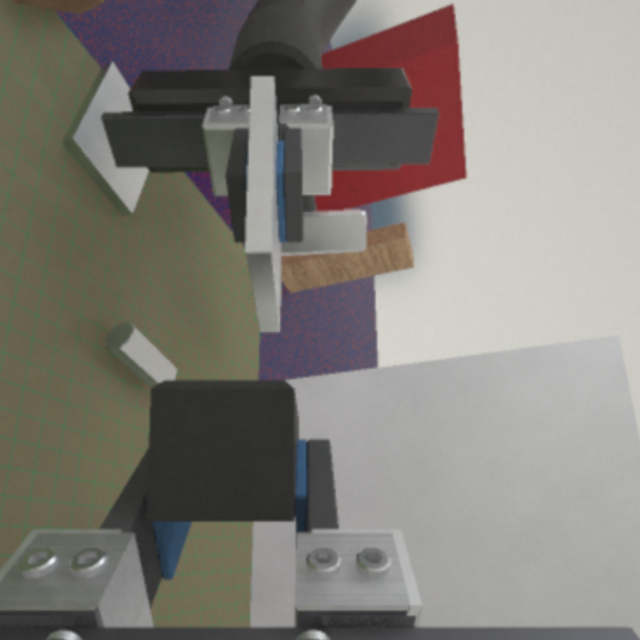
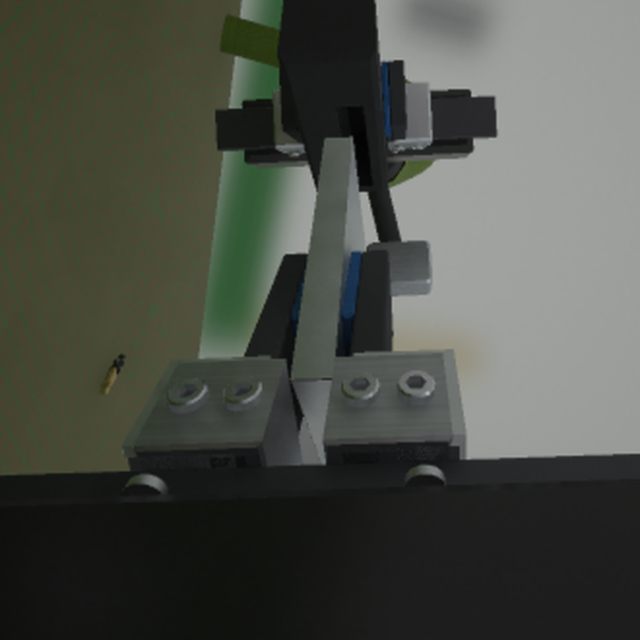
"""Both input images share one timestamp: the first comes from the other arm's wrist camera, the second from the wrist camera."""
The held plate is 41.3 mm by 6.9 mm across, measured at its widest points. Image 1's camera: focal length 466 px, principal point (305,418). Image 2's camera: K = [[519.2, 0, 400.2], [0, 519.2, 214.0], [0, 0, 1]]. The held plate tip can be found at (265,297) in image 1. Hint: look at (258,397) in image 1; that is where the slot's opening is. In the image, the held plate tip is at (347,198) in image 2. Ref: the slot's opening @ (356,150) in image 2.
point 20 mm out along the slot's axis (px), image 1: (259,320)
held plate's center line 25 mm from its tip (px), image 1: (266,230)
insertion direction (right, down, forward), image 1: [0.00, 1.00, -0.10]
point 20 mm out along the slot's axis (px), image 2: (356,199)
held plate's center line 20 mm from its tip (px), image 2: (343,252)
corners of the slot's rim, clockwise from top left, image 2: (335,107), (363,106), (373,186), (350,187)
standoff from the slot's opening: 0.0333 m
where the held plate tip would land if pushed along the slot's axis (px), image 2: (348,109)
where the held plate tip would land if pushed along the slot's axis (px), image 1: (264,407)
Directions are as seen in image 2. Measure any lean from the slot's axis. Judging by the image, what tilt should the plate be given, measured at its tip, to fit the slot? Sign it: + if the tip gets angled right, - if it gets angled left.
-2°
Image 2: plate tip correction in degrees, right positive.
-2
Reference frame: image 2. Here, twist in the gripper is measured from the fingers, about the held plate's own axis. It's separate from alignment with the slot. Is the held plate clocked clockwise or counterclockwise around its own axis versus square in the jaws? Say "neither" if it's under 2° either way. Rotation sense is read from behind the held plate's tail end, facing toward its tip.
neither
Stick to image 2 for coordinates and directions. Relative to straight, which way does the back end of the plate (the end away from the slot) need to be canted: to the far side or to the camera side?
Far side
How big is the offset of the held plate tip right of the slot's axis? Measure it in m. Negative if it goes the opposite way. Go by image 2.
-0.0026
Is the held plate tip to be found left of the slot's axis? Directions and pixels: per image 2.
yes
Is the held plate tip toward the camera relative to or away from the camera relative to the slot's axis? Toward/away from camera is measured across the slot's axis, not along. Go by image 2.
toward
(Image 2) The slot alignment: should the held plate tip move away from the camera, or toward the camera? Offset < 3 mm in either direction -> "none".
away
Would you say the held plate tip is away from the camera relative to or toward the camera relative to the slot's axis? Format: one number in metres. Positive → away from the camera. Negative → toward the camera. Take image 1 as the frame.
0.0204
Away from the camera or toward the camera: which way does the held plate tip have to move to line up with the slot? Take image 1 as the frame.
toward
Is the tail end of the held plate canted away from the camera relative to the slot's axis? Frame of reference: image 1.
yes
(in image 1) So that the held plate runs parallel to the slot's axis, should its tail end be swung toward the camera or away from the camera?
toward
